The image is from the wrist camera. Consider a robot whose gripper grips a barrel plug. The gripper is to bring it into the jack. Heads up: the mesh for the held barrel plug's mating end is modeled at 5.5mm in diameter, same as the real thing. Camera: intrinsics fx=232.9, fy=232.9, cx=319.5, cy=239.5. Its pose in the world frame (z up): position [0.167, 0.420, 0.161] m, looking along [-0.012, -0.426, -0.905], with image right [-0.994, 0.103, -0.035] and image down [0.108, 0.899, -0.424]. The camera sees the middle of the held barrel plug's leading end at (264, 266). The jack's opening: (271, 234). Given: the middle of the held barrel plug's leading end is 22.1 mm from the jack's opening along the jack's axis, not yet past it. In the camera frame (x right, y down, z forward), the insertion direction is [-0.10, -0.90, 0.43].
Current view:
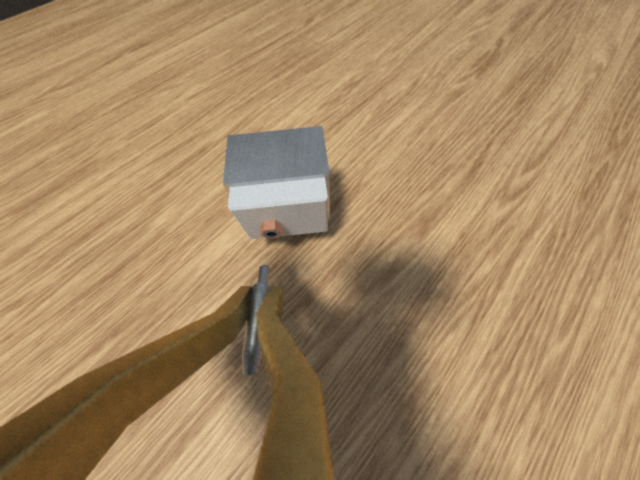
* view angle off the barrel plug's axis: 68°
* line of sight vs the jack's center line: 63°
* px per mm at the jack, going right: 1.7
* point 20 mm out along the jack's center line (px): (272, 266)
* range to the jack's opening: 14.0 cm
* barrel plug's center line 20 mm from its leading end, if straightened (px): (264, 305)
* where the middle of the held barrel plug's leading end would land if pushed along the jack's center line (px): (264, 228)
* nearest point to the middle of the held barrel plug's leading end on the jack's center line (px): (272, 269)
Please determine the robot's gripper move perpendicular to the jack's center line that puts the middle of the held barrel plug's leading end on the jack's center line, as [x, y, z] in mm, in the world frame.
[-2.2, 0.0, -7.2]
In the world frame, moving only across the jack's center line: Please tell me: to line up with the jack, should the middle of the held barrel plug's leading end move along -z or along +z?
-z
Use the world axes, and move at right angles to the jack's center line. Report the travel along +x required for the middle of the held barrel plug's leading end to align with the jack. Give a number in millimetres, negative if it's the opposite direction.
-2.2
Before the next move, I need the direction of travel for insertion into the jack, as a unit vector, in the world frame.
[0.00, -1.00, 0.00]
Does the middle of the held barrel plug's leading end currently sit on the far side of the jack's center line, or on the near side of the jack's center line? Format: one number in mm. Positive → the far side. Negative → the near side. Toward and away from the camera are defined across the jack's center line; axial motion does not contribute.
-6.5
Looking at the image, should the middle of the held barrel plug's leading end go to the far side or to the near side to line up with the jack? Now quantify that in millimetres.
6.5 mm to the far side
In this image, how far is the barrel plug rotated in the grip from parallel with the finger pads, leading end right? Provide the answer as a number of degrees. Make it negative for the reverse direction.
0
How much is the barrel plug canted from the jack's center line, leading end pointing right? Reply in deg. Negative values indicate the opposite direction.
7
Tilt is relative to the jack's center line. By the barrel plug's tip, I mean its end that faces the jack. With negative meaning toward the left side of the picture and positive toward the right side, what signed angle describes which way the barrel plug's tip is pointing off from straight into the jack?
+7°
